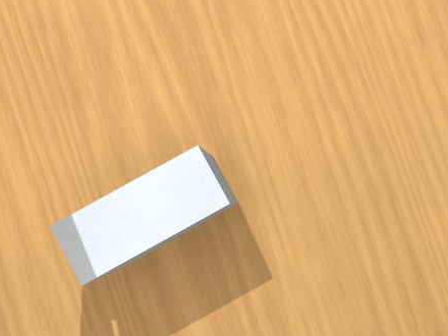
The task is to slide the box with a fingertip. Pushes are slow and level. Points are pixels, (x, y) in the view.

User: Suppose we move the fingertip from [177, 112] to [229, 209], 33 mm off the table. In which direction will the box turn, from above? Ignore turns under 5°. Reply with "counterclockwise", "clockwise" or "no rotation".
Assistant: clockwise
